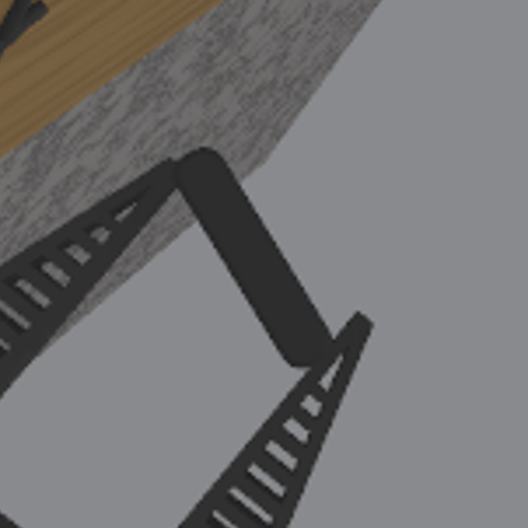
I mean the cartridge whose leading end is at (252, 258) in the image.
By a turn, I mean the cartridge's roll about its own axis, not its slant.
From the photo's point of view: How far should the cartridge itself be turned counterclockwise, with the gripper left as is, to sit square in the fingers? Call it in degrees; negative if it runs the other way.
19

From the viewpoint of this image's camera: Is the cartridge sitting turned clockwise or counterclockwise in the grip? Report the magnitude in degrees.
clockwise, 19°
